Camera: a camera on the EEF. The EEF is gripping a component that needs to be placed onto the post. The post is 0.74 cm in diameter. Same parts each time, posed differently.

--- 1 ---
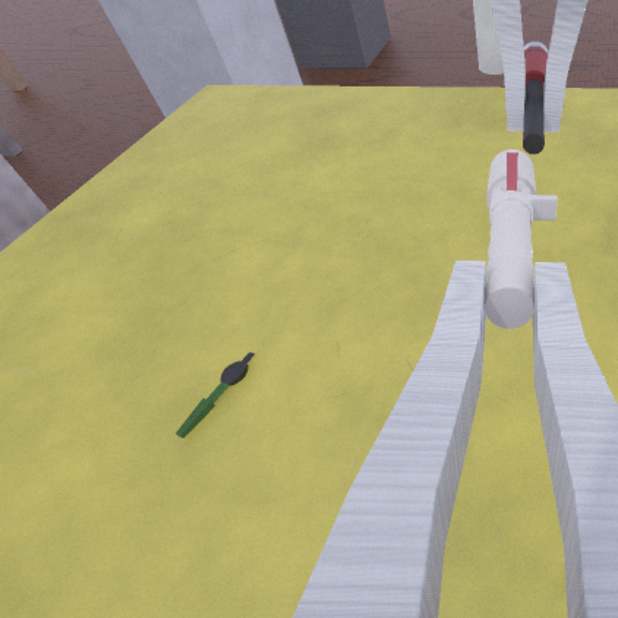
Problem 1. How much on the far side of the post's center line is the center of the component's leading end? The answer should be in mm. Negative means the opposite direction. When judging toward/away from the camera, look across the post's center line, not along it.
4.0
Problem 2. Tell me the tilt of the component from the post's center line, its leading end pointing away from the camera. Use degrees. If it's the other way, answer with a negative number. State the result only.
10
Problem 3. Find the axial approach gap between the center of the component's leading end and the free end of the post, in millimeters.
11.5

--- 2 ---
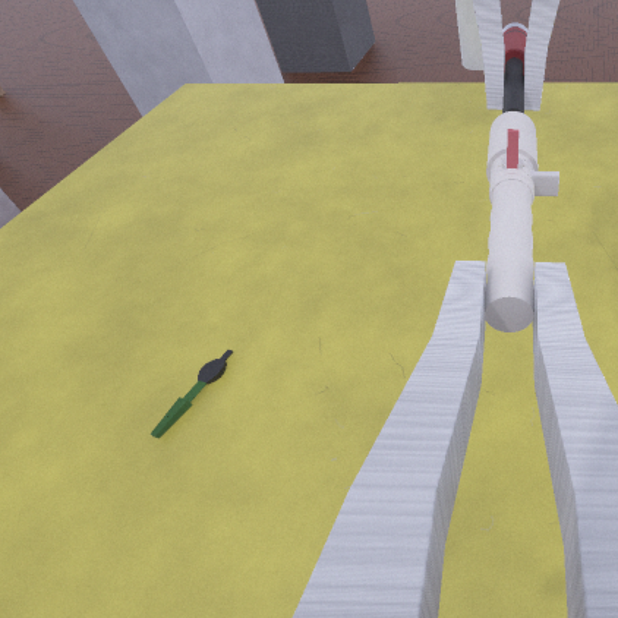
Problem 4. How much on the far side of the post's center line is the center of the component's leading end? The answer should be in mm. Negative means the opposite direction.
0.0
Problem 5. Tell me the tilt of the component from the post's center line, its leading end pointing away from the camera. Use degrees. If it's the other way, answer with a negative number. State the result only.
0
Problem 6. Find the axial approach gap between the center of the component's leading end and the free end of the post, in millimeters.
10.7

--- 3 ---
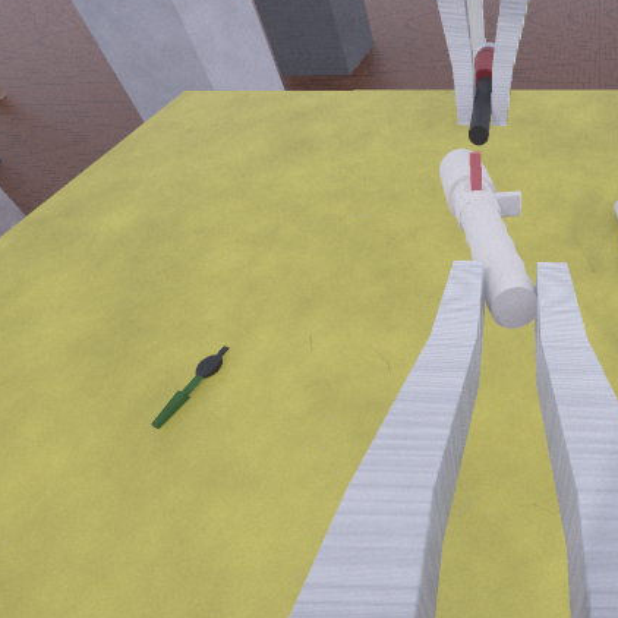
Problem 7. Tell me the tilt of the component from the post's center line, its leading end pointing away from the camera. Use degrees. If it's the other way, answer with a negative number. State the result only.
11
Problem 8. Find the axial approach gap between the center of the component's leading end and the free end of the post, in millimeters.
27.2

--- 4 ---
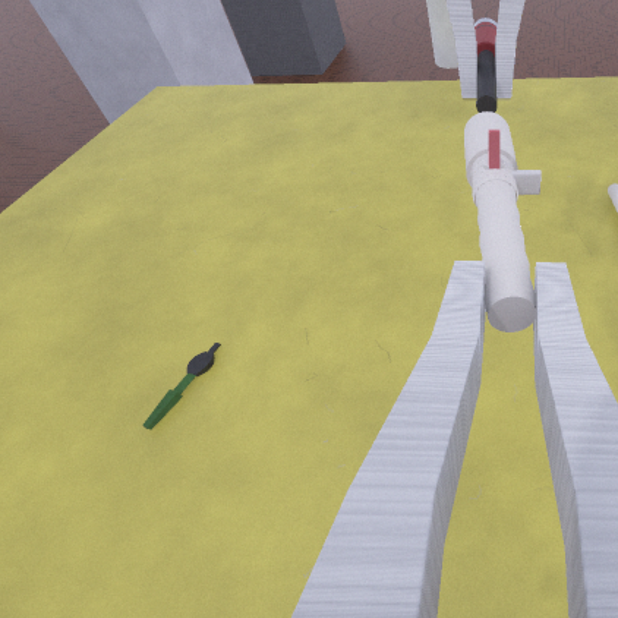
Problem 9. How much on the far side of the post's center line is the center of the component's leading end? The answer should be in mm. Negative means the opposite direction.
-1.7
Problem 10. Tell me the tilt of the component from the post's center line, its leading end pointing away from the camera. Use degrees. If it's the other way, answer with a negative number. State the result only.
0
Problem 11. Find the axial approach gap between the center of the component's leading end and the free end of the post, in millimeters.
26.9

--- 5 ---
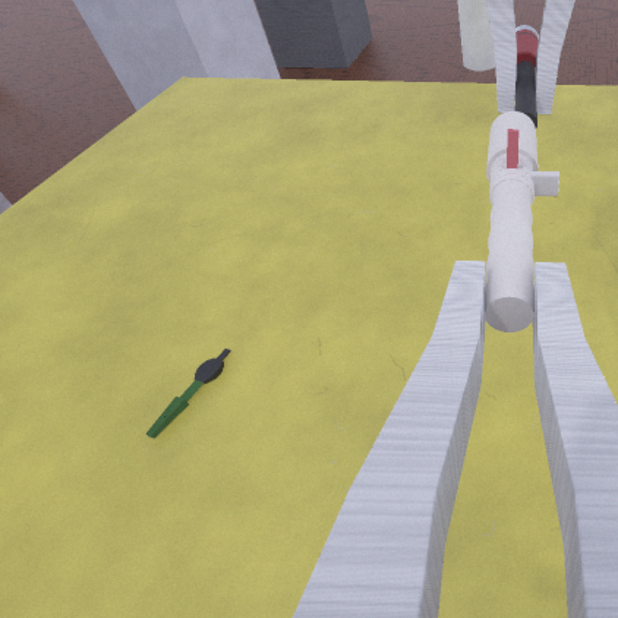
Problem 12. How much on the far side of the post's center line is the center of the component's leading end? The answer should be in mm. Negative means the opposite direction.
-0.4
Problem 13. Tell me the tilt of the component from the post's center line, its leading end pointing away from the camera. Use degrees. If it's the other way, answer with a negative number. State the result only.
0
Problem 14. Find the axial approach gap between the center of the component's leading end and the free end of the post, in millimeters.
8.3

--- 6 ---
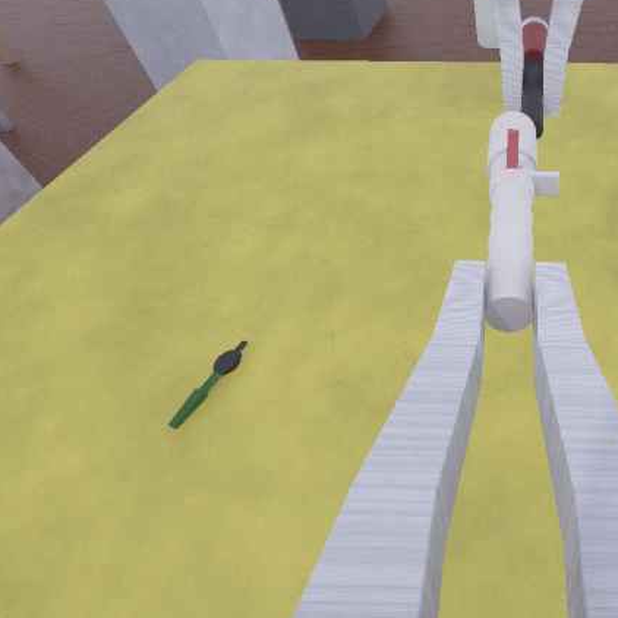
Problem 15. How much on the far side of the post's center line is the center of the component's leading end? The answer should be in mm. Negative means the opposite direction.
-0.5
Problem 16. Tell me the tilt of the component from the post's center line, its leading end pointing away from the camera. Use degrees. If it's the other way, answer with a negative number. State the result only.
3
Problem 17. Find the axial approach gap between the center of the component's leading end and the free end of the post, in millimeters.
3.6
